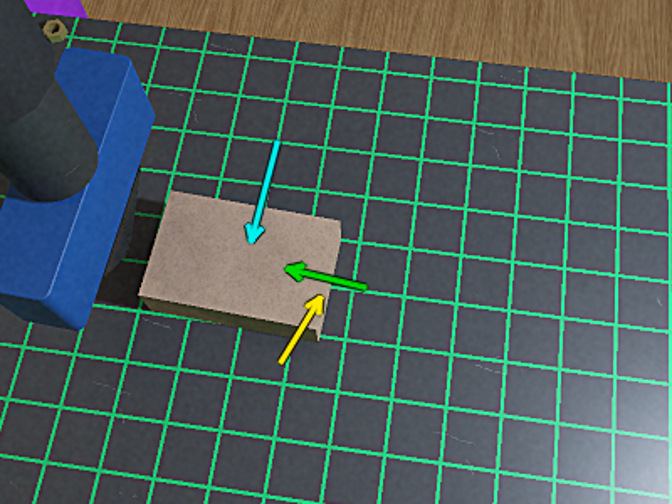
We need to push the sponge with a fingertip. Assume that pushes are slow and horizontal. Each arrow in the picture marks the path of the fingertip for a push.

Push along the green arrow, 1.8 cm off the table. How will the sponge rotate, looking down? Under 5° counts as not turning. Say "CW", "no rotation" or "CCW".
no rotation
